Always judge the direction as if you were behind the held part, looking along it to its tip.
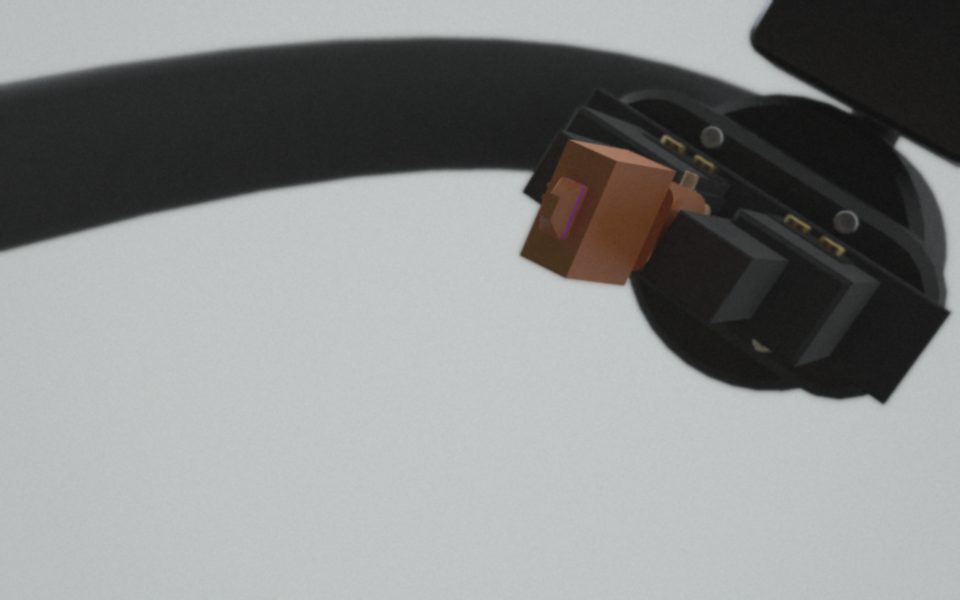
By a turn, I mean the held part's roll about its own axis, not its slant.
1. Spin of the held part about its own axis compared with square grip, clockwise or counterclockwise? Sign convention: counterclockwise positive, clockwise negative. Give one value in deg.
-8.9

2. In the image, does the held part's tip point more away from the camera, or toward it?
Toward
